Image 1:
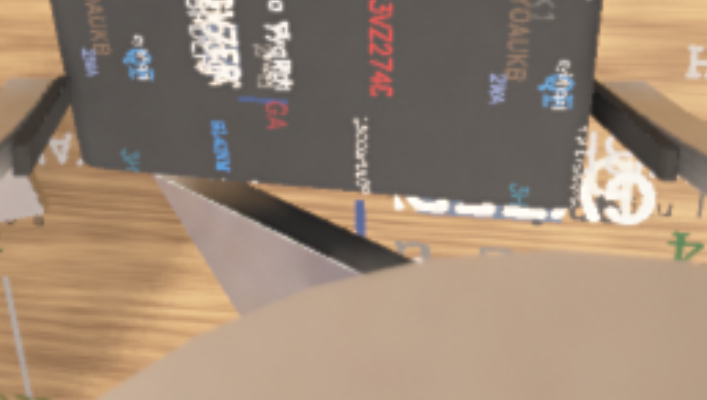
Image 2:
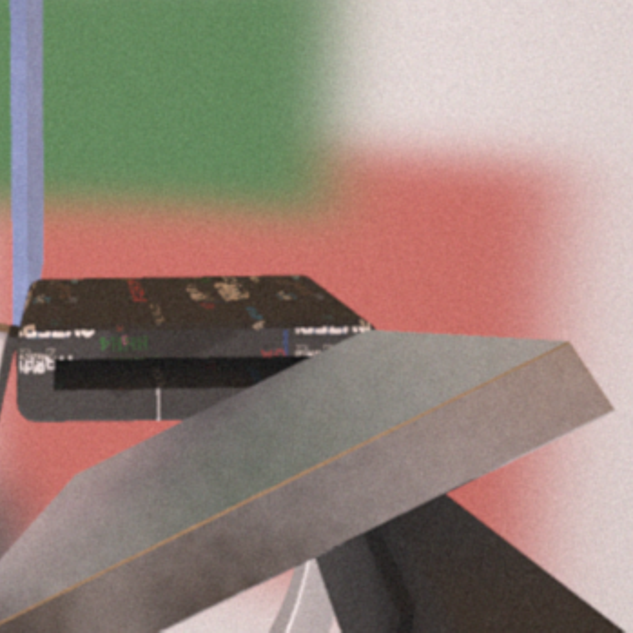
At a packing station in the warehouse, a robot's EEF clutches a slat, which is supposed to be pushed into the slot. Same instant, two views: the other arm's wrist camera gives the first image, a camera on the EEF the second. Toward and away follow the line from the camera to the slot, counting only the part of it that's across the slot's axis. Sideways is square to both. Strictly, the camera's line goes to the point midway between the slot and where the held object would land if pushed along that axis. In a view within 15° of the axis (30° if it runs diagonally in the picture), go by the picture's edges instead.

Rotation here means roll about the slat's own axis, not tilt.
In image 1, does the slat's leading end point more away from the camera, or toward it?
toward

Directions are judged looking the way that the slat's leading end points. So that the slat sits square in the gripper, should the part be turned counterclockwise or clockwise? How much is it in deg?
clockwise, 25°
